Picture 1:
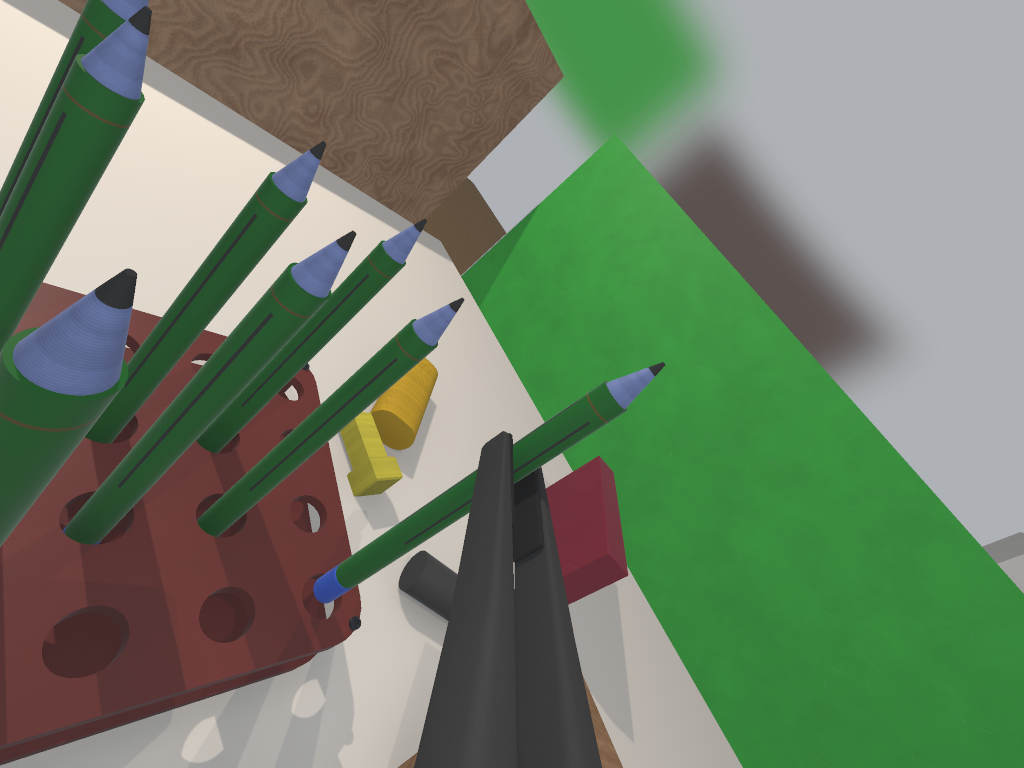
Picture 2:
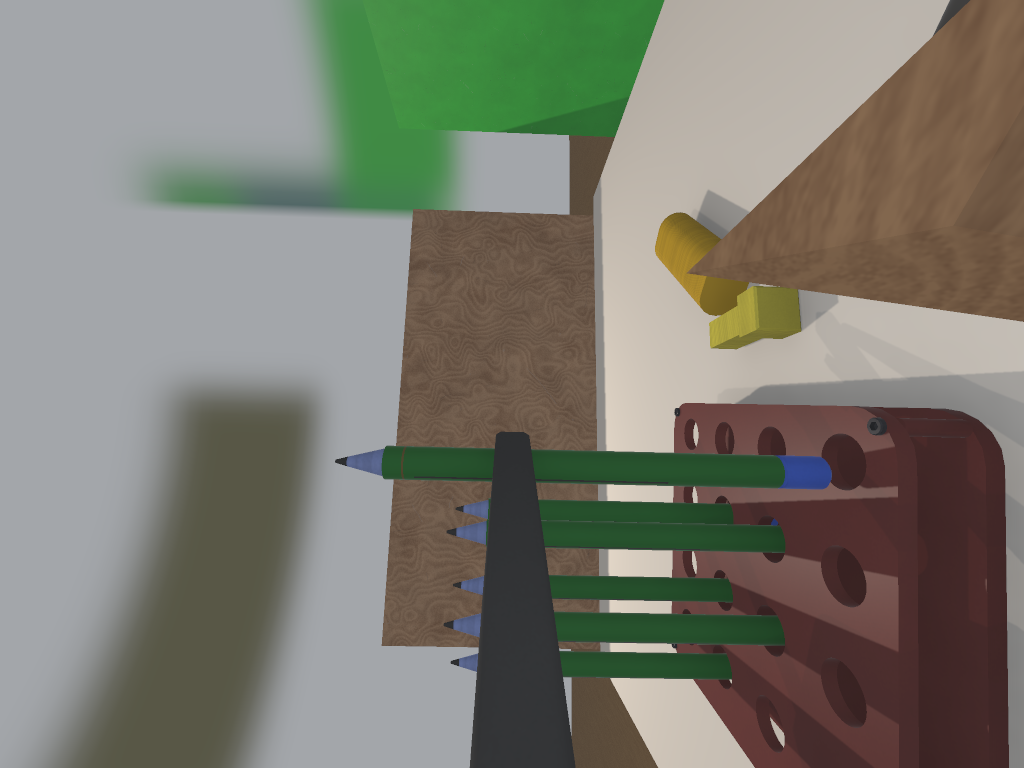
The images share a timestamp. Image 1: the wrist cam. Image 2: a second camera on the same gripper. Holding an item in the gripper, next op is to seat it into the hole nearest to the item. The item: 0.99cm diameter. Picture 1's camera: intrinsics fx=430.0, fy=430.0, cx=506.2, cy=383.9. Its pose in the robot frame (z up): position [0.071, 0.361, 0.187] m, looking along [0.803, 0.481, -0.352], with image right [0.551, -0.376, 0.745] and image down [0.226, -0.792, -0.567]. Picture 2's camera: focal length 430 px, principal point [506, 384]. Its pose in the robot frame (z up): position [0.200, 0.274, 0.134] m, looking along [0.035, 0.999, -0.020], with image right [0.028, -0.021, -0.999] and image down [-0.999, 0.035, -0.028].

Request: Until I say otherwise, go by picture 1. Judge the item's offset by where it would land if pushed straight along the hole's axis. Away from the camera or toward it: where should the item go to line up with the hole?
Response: Away from it
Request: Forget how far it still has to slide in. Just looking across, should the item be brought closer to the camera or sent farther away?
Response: farther away
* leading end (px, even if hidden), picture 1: [324, 590]
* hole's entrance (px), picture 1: [322, 595]
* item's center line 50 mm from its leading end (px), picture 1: [412, 531]
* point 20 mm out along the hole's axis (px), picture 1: [354, 574]
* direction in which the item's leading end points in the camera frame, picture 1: [-0.75, 0.57, 0.35]
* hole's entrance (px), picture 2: [842, 461]
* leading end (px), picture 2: [821, 472]
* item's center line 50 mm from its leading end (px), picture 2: [658, 468]
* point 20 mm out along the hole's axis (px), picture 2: [777, 460]
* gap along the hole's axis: 6.3 mm
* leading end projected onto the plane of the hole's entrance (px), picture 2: [842, 473]
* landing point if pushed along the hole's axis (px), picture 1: [314, 597]
